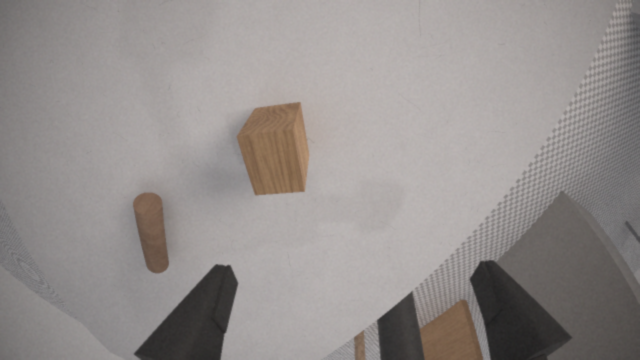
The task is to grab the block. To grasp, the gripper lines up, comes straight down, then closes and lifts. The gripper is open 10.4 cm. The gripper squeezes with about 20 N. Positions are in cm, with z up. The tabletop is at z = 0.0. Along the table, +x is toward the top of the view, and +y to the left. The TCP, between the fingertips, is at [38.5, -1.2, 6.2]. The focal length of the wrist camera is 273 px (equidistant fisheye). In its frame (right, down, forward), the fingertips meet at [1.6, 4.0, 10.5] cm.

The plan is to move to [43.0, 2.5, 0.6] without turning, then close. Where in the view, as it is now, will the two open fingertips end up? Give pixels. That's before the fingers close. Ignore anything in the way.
[183, 122] and [390, 116]

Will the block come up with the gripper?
Yes

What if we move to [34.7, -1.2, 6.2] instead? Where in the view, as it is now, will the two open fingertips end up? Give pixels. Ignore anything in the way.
[252, 314] and [446, 310]

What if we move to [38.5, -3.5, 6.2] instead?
[287, 278] and [512, 264]

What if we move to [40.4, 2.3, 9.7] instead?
[113, 306] and [431, 334]

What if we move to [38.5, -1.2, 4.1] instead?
[245, 236] and [459, 234]

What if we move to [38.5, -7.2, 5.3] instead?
[376, 261] and [553, 243]

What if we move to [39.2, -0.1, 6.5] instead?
[205, 266] and [460, 266]

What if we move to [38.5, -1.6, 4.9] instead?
[250, 251] and [472, 247]

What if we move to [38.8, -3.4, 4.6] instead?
[288, 244] and [500, 237]
